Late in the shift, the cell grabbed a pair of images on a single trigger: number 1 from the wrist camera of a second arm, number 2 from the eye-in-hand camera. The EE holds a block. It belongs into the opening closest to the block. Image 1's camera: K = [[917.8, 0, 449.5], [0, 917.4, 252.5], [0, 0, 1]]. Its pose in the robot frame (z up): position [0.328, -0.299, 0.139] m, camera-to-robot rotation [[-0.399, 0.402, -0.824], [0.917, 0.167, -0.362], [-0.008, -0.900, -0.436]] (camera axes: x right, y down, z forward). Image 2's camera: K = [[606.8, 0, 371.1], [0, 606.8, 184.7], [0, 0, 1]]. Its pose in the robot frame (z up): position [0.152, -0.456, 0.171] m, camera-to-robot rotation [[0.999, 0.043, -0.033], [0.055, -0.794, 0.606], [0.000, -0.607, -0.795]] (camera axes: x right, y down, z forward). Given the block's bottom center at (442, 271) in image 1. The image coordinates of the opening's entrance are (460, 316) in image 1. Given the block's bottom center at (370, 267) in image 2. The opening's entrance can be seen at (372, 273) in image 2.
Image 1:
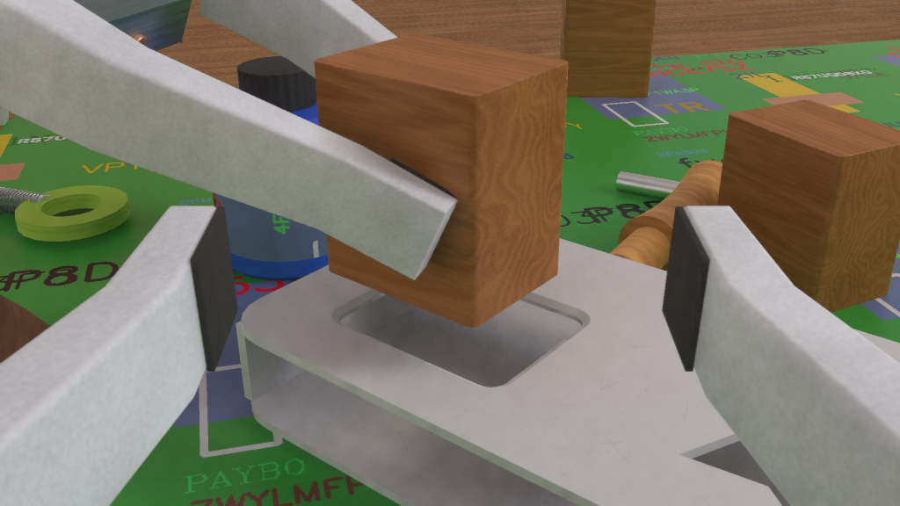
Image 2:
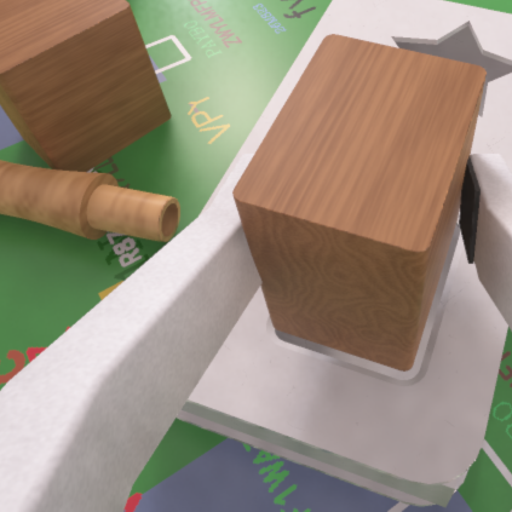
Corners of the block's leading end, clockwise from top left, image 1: (325, 270), (417, 224), (561, 272), (473, 329)
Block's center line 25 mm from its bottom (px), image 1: (441, 174)
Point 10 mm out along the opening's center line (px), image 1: (459, 280)
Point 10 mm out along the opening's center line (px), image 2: (372, 254)
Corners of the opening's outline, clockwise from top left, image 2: (337, 185), (464, 219), (415, 383), (268, 334)
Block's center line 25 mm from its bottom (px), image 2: (370, 210)
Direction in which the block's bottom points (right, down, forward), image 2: [0.00, 0.61, 0.79]
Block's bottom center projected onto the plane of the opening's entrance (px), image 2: (370, 288)
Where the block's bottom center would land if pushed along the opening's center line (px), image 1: (443, 312)

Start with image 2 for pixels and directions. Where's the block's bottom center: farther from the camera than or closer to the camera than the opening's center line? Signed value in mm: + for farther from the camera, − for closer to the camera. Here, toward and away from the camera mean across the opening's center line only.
-4.6

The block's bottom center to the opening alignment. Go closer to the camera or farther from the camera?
Farther

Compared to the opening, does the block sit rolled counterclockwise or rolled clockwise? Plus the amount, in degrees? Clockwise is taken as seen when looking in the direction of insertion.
0°

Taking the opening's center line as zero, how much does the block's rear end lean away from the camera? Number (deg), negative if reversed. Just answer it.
0

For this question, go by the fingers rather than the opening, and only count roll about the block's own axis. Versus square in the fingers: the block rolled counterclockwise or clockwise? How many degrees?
19° clockwise
